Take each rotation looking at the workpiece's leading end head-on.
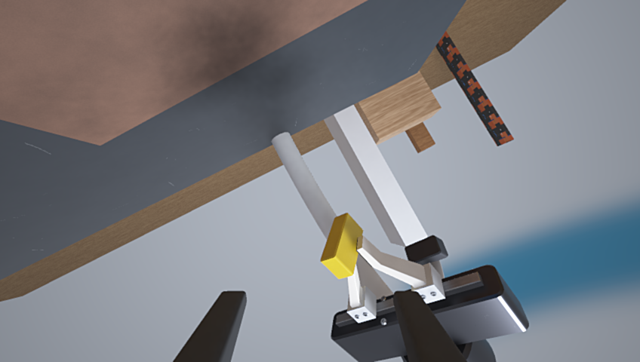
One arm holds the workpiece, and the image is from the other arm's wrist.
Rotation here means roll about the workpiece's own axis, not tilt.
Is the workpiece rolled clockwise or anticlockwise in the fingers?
clockwise
